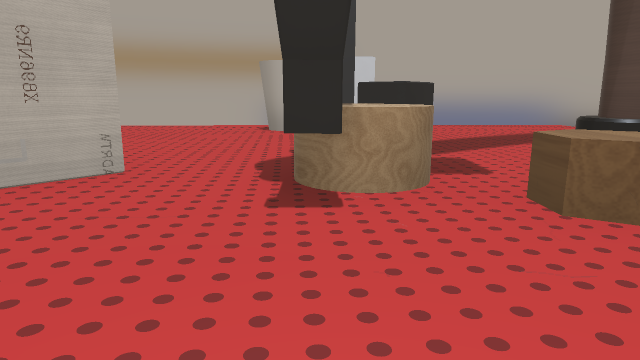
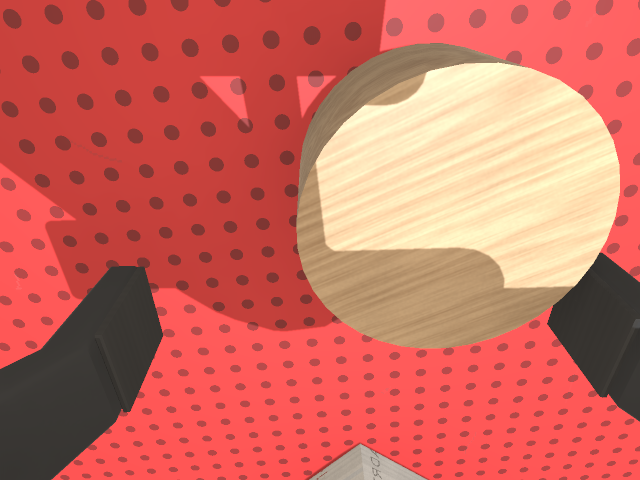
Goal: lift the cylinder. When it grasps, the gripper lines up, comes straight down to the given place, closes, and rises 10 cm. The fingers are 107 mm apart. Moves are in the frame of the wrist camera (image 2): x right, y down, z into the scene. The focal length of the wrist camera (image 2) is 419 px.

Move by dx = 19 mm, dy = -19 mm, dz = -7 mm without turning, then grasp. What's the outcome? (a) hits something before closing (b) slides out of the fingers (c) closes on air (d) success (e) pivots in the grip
d
